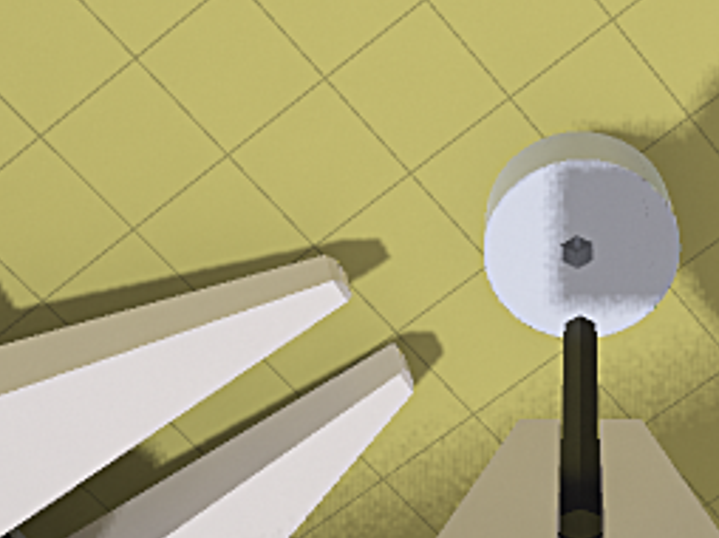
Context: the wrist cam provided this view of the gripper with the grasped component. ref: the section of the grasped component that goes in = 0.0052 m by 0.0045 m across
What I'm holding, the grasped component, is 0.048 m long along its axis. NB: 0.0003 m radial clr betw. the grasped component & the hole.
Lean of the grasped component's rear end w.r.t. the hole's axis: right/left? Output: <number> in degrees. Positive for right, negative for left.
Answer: -3
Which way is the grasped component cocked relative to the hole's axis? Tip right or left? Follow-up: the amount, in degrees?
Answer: Right, 3°
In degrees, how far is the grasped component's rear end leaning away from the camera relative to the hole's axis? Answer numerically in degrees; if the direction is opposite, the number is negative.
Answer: 0
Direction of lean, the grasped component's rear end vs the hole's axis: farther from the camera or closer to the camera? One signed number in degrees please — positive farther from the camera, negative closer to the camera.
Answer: 0
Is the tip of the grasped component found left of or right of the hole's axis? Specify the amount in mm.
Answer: Left, 1 mm
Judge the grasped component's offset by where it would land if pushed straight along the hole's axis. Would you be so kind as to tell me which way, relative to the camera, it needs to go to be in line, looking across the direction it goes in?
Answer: Toward the camera
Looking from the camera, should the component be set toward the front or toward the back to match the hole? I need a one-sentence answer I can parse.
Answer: It should be set toward the front.
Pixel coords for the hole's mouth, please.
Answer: (577, 252)
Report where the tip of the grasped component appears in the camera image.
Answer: (580, 330)
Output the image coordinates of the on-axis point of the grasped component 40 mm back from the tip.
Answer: (580, 512)
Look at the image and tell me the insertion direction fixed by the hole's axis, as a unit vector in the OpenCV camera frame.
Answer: [-0.04, -0.31, 0.95]
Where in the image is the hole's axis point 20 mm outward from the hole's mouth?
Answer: (583, 312)
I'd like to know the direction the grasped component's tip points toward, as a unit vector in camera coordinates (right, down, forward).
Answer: [0.00, -0.31, 0.95]
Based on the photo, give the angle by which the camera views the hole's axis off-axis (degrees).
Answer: 26°
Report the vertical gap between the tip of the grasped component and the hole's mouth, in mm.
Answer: 23 mm
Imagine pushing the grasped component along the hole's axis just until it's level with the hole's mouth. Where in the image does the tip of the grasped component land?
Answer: (573, 257)
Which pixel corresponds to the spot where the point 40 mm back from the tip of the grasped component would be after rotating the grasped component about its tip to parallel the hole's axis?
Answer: (596, 512)
